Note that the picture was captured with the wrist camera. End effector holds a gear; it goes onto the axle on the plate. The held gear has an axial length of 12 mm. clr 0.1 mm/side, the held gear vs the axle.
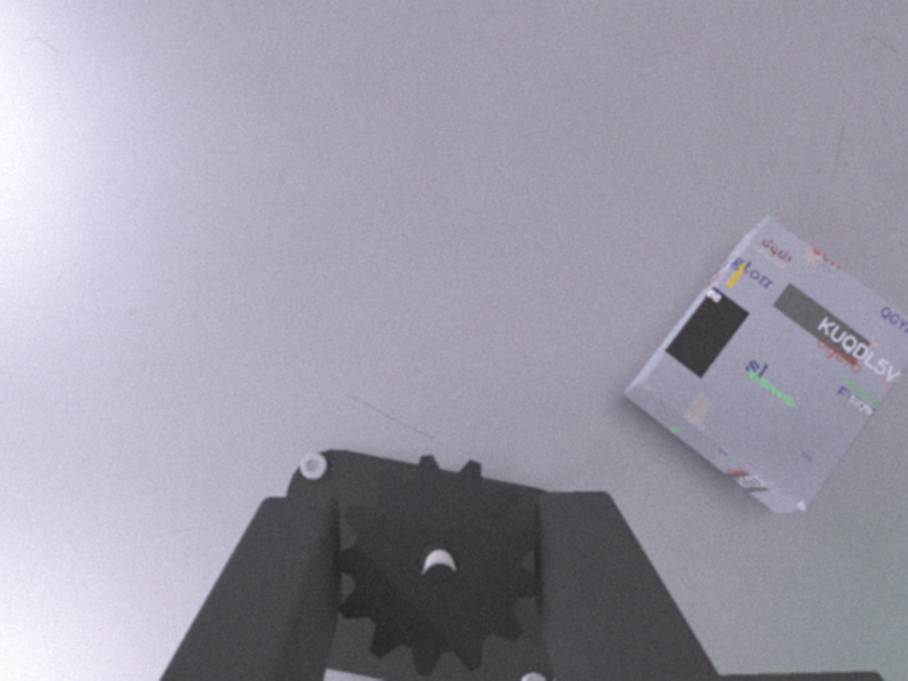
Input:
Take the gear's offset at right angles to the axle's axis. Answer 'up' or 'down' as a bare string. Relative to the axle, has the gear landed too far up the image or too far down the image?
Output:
up
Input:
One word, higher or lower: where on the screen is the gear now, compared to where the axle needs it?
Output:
higher
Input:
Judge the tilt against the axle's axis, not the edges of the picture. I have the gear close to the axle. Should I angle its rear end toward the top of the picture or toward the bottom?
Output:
Bottom
